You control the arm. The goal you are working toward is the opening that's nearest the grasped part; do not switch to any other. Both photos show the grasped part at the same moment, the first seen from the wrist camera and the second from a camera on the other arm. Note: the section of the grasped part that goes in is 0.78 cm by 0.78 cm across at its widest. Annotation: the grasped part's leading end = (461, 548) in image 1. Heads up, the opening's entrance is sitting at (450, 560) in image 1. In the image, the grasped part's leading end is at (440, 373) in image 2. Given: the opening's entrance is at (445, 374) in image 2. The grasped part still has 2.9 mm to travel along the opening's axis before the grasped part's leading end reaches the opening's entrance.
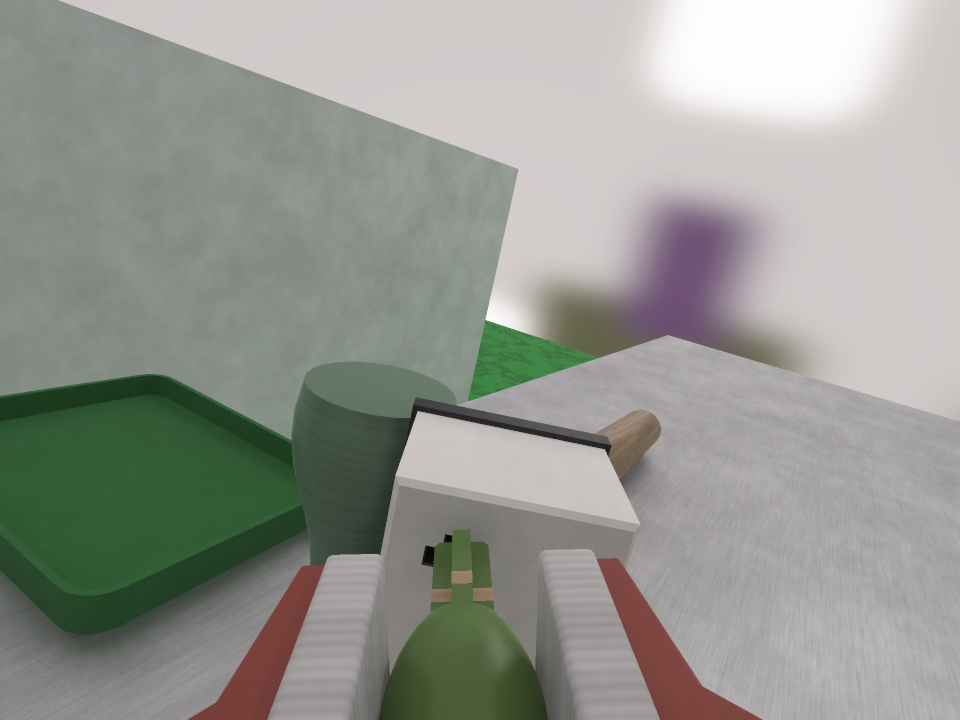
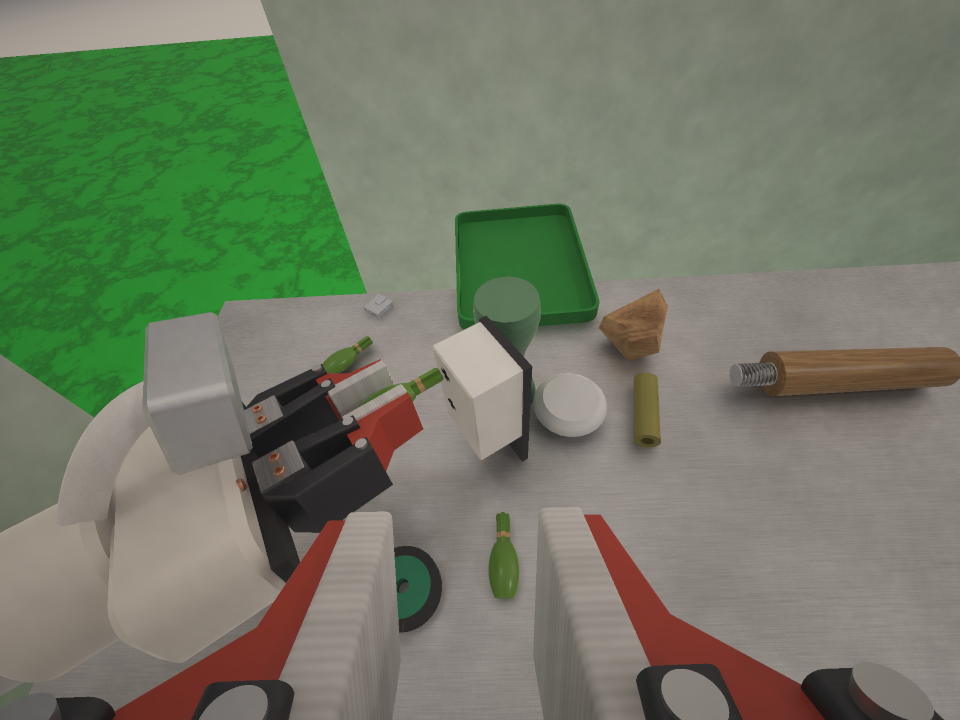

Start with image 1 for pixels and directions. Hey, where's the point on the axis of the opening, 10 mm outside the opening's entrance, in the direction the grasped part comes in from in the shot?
(446, 604)
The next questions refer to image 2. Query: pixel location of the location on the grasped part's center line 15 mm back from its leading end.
(413, 388)
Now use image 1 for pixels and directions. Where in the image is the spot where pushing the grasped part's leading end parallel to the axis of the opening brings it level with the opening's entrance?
(462, 537)
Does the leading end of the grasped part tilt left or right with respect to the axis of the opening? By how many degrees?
left, 3 deg
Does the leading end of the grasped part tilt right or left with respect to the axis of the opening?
left
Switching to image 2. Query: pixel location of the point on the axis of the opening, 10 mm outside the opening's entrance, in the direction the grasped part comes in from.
(428, 383)
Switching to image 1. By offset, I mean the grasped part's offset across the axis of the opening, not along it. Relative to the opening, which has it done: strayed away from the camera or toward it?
toward
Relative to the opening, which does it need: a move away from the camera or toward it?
away
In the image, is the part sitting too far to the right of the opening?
Yes
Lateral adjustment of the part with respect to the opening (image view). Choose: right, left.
Left
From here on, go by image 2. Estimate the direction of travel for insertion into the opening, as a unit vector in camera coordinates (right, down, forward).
[0.85, -0.45, 0.28]
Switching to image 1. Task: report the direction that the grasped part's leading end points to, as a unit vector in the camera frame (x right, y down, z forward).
[-0.04, -0.26, 0.97]
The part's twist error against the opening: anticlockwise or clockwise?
The twist error is anticlockwise.
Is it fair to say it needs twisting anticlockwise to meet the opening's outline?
No
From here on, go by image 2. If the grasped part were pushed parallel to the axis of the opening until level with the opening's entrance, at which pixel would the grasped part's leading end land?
(445, 370)
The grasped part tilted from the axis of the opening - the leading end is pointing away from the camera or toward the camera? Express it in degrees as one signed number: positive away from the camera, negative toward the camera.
2
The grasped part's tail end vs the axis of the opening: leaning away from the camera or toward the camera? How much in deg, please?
toward, 2 deg
